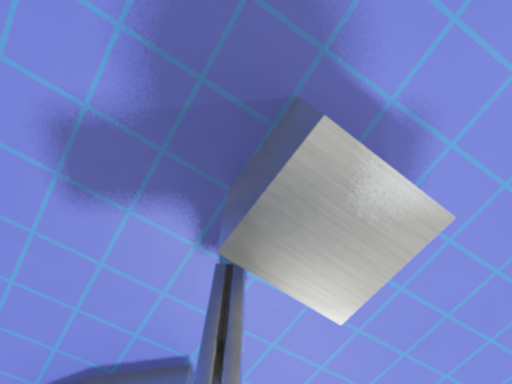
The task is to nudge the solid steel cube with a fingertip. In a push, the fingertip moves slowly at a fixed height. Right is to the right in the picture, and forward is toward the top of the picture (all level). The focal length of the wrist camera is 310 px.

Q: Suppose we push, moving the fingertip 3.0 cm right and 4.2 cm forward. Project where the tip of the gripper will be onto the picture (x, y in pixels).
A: (301, 200)

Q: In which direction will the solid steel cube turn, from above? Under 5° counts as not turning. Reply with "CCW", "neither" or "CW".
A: neither
